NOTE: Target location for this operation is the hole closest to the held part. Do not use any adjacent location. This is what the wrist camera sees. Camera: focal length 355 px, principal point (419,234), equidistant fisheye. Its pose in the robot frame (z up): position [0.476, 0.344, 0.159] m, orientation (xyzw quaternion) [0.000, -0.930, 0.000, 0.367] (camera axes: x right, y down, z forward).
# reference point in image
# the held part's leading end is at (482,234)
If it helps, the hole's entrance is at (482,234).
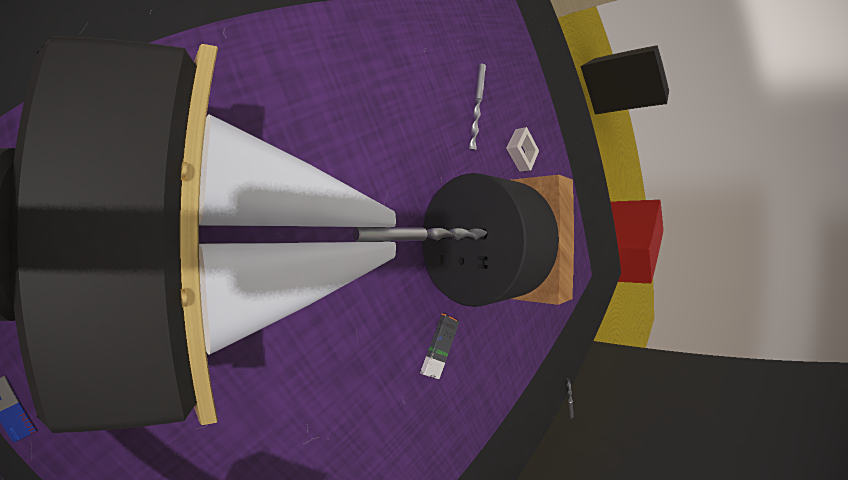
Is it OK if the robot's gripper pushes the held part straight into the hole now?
Yes. It's lined up and straight, so push it straight in.
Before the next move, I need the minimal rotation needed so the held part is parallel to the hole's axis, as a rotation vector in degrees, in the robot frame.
[0, 0, 0]
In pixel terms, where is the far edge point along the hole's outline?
(478,234)
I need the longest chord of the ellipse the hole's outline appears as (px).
12 px
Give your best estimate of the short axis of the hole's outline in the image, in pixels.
9 px
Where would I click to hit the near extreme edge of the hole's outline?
(487,234)
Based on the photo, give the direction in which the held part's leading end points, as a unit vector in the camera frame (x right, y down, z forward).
[0.73, 0.00, 0.68]
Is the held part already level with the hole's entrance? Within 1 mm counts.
Yes
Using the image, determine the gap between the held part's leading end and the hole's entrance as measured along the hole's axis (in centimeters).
0.02 cm
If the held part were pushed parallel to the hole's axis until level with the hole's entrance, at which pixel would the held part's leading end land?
(482,234)
